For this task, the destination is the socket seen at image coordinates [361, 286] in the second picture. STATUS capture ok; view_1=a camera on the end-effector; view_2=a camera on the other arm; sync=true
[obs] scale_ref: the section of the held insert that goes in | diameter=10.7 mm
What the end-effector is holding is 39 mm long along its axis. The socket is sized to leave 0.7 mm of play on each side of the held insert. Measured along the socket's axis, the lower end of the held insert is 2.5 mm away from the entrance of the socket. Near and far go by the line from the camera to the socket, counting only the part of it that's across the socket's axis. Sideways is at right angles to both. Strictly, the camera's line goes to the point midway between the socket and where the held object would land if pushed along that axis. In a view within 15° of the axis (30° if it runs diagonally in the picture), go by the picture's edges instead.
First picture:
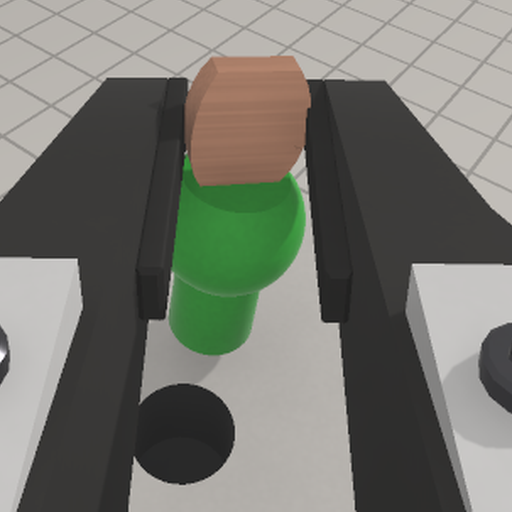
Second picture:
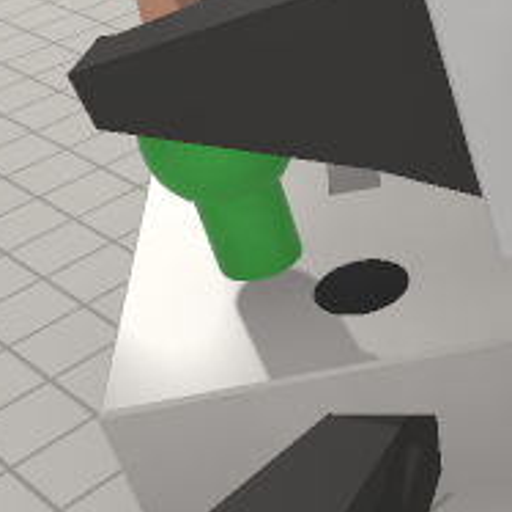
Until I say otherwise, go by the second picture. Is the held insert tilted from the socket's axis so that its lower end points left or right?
Right
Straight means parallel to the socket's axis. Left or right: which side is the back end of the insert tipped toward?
Left
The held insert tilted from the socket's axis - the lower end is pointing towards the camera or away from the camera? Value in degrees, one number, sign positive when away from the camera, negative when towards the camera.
-6
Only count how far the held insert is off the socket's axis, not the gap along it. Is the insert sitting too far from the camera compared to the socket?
Yes
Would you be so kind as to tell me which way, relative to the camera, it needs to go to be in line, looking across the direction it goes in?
Toward the camera
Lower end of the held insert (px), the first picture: (209, 322)
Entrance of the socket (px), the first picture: (182, 431)
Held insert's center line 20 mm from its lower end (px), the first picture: (231, 201)
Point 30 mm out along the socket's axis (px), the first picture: (189, 250)
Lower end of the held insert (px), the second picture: (262, 260)
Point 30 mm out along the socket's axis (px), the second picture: (304, 65)
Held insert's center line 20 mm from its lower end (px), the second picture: (210, 114)
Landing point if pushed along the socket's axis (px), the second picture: (267, 276)
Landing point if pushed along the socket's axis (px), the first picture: (209, 334)
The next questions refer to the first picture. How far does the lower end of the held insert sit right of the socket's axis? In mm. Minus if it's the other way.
+2.6
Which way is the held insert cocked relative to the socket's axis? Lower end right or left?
Left
